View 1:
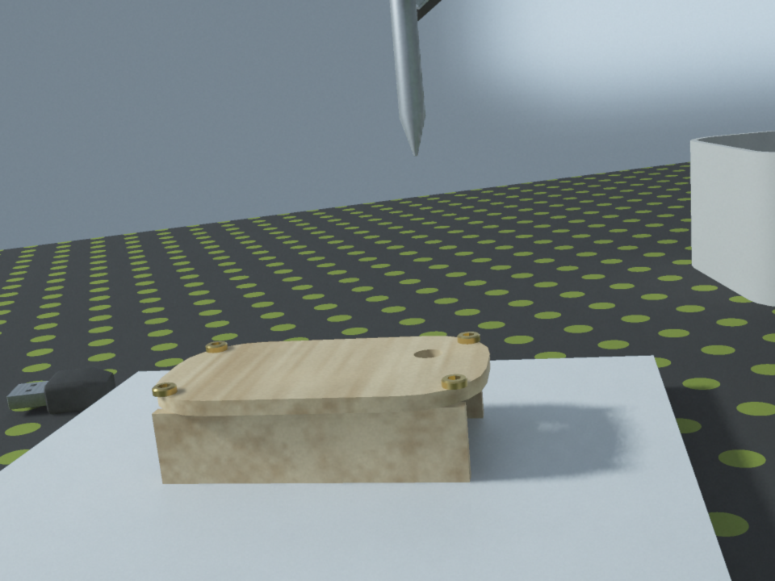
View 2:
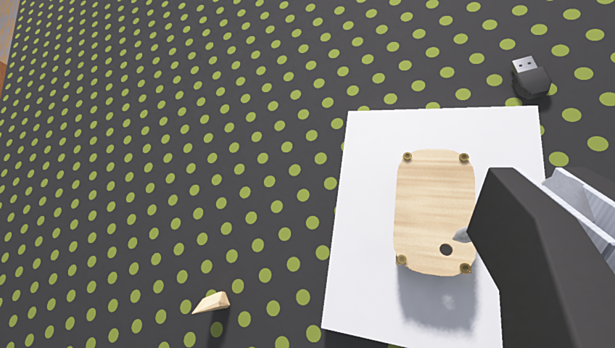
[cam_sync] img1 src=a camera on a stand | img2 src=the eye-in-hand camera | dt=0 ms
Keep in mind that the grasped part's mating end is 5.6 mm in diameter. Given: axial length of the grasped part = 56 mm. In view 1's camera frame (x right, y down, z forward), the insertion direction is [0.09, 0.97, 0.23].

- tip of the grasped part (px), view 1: (415, 155)
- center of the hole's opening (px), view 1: (428, 353)
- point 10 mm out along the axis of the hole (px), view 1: (424, 310)
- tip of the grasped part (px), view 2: (453, 239)
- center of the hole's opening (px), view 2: (446, 249)
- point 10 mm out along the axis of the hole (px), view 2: (448, 247)
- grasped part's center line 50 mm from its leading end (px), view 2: (548, 207)
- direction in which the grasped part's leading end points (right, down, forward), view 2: [0.00, 0.36, 0.93]
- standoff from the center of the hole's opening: 44.0 mm
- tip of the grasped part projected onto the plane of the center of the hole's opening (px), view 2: (441, 251)
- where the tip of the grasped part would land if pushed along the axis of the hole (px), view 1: (432, 356)
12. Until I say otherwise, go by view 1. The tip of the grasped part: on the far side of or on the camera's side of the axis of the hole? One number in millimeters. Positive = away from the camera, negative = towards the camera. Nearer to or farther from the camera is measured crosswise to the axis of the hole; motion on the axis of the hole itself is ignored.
-2.3
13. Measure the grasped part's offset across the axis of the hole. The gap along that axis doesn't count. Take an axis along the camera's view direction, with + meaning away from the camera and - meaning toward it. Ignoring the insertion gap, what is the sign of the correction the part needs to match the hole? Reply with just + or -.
+
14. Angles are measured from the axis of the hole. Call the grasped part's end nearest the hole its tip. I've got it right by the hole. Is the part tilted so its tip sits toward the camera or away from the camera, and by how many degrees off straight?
Tip toward the camera, 18°
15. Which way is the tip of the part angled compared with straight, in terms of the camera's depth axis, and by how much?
Toward the camera, 18°
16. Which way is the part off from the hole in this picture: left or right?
right
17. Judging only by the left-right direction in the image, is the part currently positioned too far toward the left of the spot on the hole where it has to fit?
No
